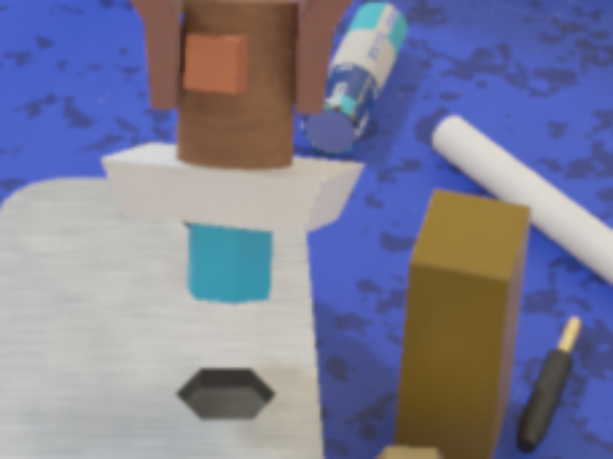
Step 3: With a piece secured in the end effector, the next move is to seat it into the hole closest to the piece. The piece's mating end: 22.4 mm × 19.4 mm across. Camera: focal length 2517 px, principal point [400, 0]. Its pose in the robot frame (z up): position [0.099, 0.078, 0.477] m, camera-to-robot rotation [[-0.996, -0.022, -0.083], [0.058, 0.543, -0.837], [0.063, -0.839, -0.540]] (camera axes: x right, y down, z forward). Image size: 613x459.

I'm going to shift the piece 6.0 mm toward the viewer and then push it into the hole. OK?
No. Tilt the piece's rear end 22° toward the viewer, pivoting on its tip. Twist it 24° anticlockwise, as seen from its rear end. Then make that move, and slide it straight in.
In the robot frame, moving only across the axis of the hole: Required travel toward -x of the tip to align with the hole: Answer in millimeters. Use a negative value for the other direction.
0.1
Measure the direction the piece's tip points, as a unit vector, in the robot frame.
[0.02, 0.46, -0.89]
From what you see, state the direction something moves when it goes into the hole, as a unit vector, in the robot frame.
[0.00, 0.09, -1.00]
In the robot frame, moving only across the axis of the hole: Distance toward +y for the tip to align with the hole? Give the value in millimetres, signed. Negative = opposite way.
6.0
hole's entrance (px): [226, 393]
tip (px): [228, 295]
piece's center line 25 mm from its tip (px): [232, 195]
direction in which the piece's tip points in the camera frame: [-0.05, 0.99, 0.09]
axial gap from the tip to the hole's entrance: 25.6 mm
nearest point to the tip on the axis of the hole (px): [228, 309]
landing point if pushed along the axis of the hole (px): [225, 379]
